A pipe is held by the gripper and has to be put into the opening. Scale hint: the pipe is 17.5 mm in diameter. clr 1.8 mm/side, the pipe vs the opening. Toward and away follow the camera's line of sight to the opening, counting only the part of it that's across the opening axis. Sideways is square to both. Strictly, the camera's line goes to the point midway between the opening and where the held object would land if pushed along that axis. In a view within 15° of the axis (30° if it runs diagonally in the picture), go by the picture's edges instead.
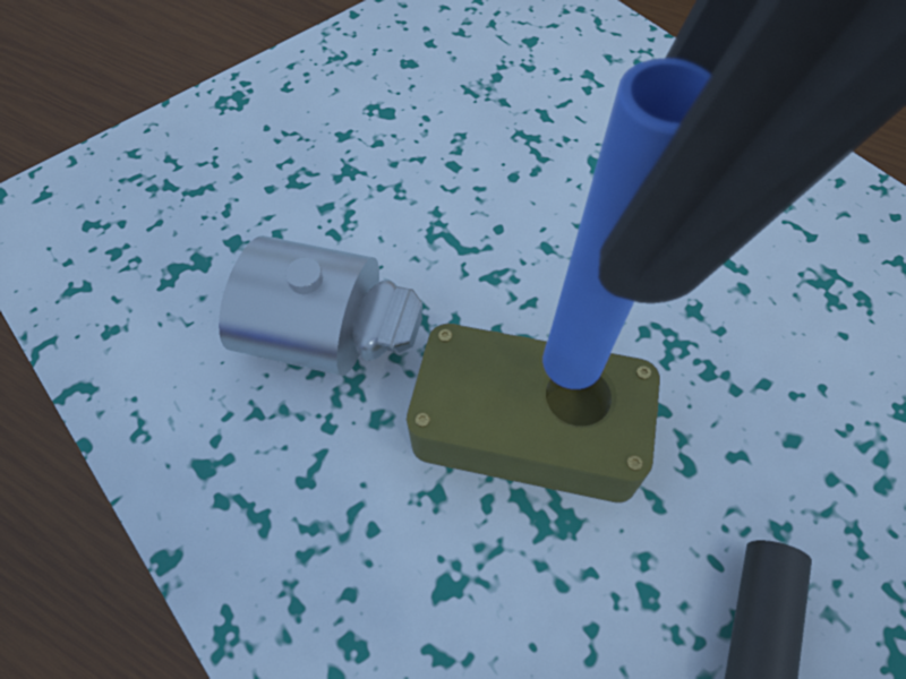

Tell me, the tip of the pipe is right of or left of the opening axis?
left
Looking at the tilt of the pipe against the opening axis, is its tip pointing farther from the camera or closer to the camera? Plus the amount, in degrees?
farther, 1°
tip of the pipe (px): [572, 361]
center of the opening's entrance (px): [579, 393]
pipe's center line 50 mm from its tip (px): [609, 263]
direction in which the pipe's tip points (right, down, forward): [-0.01, 0.47, 0.88]
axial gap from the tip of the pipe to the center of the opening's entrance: 0.021 m
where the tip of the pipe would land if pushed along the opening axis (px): [563, 392]
